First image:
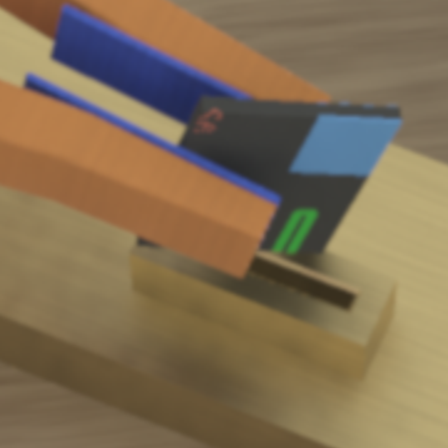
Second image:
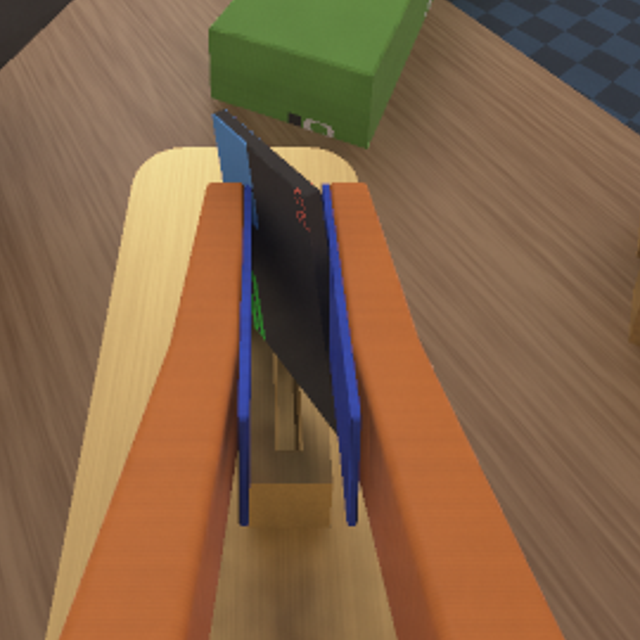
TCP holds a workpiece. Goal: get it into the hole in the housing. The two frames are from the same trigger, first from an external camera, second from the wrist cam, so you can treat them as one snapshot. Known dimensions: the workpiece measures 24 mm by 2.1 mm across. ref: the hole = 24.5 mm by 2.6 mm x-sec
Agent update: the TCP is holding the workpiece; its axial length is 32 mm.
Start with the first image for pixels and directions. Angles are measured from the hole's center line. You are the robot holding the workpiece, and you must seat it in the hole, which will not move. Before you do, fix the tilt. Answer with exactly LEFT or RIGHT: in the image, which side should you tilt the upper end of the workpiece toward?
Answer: LEFT
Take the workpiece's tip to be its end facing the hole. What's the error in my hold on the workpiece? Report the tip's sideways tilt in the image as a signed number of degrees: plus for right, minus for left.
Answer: -16°
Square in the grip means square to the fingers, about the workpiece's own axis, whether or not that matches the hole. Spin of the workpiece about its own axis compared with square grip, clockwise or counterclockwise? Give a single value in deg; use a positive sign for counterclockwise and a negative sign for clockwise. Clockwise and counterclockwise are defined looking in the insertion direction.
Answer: +29
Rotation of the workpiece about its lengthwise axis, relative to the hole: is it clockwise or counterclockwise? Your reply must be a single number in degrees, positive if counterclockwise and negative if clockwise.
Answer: +30
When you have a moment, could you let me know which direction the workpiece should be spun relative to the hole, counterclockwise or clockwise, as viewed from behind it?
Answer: Clockwise
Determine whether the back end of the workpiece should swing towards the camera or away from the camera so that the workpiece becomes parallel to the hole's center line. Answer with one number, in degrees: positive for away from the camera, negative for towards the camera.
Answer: -1
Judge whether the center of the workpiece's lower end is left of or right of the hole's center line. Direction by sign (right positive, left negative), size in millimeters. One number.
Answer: -4
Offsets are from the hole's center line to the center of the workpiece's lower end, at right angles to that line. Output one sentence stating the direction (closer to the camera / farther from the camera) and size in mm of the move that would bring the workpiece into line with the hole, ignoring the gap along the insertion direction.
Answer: Move it 1 mm closer to the camera.
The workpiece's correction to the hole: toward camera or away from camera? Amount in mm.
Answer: Toward camera, 1 mm.
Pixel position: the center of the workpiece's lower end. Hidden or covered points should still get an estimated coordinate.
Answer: (229, 243)
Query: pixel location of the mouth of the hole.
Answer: (262, 265)
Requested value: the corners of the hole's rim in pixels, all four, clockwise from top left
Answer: (178, 222), (356, 292), (348, 309), (169, 239)
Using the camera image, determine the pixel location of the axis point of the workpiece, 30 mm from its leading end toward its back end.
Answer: (297, 117)
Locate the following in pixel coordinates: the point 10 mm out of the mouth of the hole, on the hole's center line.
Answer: (262, 226)
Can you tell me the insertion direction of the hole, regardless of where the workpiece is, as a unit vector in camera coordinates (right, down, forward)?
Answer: [0.01, 0.38, 0.93]
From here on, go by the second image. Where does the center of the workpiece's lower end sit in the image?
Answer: (292, 364)
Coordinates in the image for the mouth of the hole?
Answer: (286, 350)
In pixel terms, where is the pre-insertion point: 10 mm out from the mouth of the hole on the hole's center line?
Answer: (287, 302)
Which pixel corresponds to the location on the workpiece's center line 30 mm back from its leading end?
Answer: (262, 161)
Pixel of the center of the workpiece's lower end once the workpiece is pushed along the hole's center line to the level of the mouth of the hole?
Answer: (291, 381)
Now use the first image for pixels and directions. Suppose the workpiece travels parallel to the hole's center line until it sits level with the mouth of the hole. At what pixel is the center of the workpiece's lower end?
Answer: (229, 257)
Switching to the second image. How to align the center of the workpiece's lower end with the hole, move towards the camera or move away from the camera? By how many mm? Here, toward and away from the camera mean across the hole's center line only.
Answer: away, 4 mm
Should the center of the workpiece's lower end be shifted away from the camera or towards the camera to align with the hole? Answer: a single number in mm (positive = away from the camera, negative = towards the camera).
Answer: +4
